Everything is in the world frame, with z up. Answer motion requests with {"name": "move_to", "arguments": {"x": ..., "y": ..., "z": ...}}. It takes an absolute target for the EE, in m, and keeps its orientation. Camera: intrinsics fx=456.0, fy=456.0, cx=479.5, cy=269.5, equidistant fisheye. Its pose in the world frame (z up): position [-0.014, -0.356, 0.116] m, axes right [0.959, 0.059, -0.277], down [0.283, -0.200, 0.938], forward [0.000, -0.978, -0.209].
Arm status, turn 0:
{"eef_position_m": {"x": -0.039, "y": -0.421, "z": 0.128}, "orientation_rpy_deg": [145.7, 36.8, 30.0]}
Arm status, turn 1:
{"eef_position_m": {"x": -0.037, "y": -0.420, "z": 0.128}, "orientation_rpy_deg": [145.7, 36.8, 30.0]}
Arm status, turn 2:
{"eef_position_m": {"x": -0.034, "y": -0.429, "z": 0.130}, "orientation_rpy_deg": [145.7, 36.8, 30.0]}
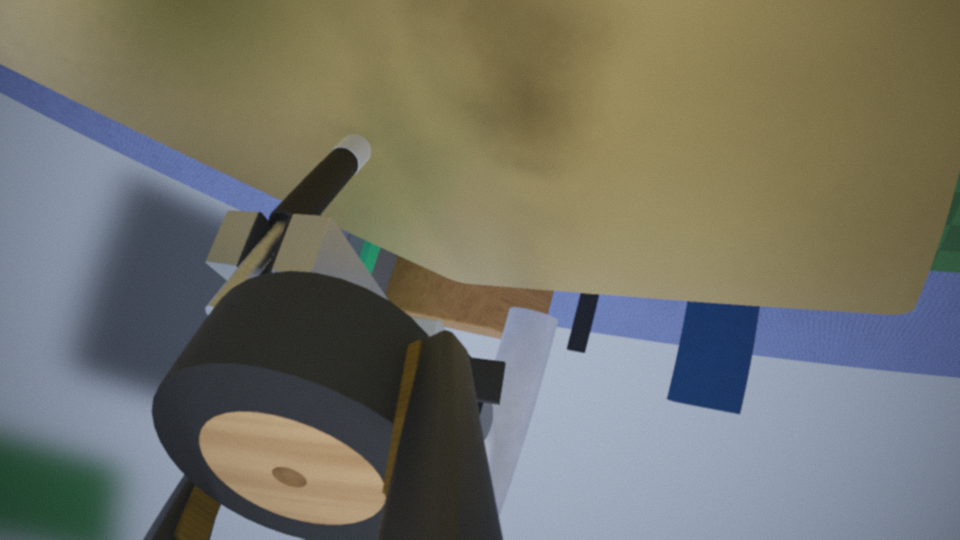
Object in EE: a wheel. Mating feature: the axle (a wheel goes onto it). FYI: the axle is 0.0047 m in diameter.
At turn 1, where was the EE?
{"x": -0.037, "y": -0.420, "z": 0.128}

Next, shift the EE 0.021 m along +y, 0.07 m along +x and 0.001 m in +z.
{"name": "move_to", "arguments": {"x": 0.036, "y": -0.408, "z": 0.131}}

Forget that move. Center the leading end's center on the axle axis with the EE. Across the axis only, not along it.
{"name": "move_to", "arguments": {"x": -0.061, "y": -0.430, "z": 0.131}}
